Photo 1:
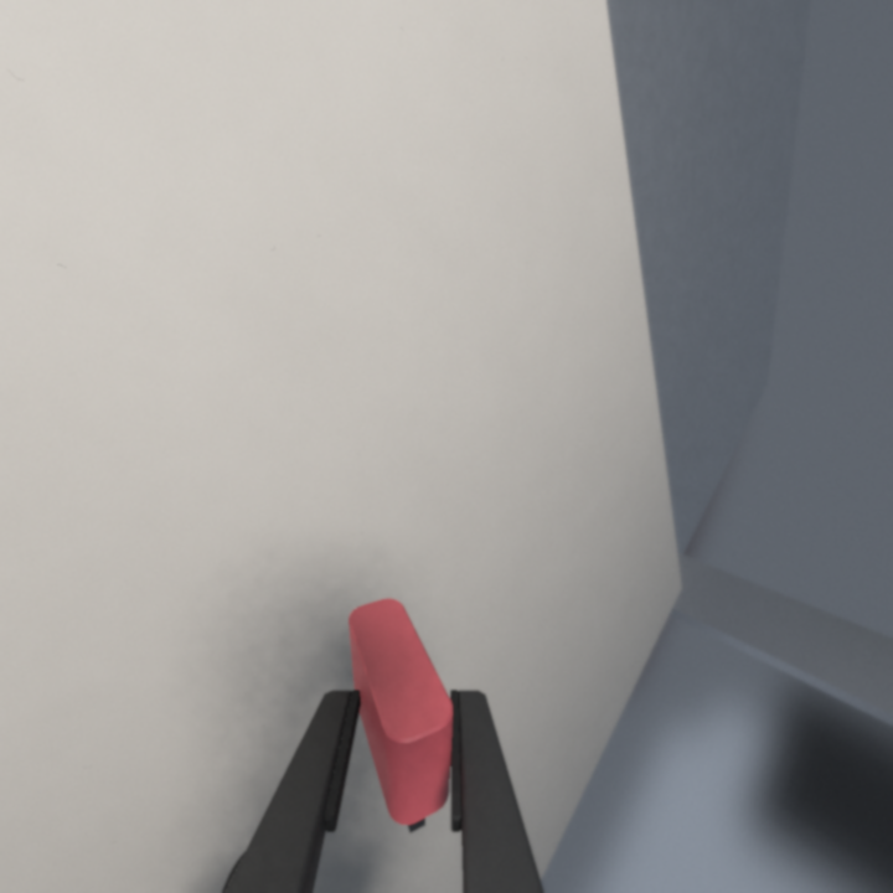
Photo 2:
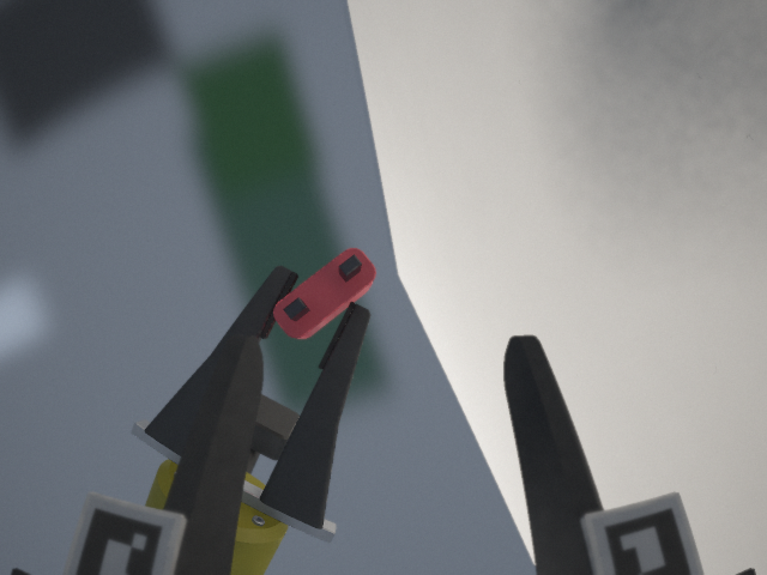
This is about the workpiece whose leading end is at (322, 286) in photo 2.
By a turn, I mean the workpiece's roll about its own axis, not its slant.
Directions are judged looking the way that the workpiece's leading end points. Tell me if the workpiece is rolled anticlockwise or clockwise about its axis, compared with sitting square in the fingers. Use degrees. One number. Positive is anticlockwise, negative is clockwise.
25

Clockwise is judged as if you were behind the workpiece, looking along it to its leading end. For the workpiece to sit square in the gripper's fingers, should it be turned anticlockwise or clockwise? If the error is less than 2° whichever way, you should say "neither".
clockwise

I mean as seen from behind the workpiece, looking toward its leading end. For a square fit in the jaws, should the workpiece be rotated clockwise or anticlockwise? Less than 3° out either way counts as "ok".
clockwise

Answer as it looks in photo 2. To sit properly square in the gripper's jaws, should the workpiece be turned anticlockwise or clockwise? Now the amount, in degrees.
25° anticlockwise
